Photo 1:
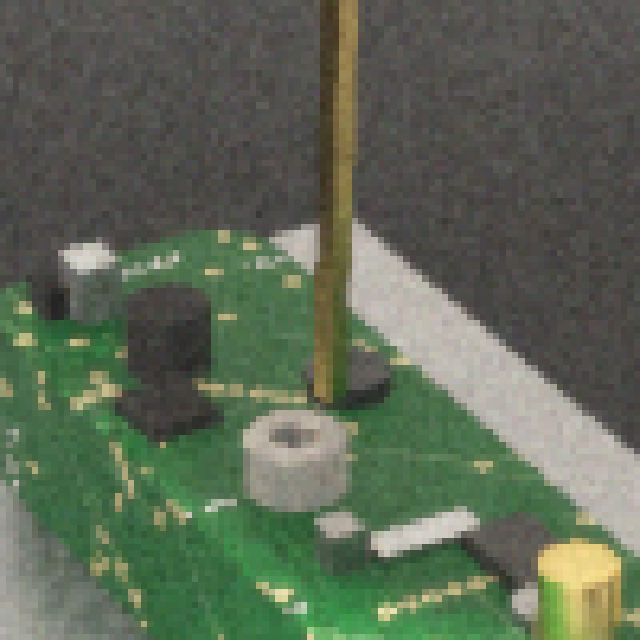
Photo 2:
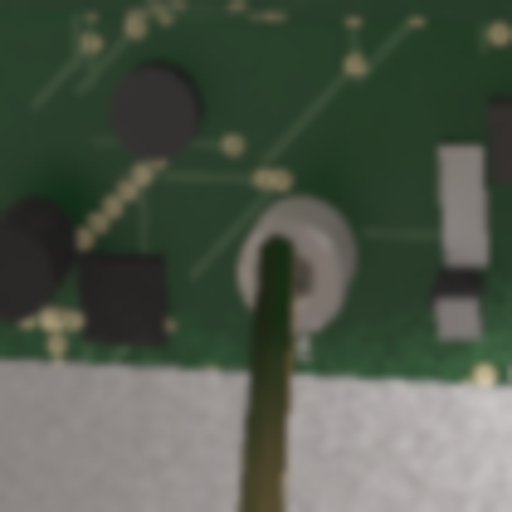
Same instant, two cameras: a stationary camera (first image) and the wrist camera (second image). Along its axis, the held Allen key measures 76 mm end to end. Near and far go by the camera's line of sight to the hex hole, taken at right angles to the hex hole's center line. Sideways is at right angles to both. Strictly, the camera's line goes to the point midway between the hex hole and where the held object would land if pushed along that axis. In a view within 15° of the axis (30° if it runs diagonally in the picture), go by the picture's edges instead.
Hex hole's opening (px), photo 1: x=295, y=432
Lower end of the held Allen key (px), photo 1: x=329, y=390
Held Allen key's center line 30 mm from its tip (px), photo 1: x=336, y=108
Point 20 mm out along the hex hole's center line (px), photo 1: x=289, y=220
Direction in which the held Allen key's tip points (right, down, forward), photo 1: [0.06, 0.72, 0.69]
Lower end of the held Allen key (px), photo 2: x=277, y=251
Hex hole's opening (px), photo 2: x=290, y=279
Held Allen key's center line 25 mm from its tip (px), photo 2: x=266, y=455
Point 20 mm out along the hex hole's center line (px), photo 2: x=224, y=415
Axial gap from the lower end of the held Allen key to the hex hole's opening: 3.0 mm
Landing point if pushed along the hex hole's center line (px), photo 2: x=286, y=235
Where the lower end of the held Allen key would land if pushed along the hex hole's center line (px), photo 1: x=330, y=421
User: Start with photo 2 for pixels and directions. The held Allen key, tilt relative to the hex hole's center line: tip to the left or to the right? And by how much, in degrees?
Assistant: Left, 11.9°
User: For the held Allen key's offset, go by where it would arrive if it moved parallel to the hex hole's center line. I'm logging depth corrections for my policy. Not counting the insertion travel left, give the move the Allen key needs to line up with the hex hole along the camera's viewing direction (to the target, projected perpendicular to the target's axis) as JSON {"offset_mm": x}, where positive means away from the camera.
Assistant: {"offset_mm": 2.9}
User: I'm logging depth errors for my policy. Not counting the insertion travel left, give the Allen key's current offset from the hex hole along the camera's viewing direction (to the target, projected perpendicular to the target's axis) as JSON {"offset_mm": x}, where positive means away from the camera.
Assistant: {"offset_mm": -2.9}
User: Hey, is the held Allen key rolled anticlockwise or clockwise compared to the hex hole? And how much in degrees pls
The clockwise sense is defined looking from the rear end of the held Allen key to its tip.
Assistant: Can't tell exactly from this view: somewhere between 15.0° clockwise and 13.0° anticlockwise. A closer look or another angle would help.
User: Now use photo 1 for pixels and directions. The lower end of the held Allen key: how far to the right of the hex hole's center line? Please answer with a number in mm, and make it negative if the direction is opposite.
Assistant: +2.9
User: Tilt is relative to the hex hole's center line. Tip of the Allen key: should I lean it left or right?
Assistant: Right.
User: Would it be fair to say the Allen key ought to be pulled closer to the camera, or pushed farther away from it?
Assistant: pulled
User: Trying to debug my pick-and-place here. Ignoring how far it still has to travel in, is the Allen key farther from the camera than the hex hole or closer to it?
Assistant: Farther
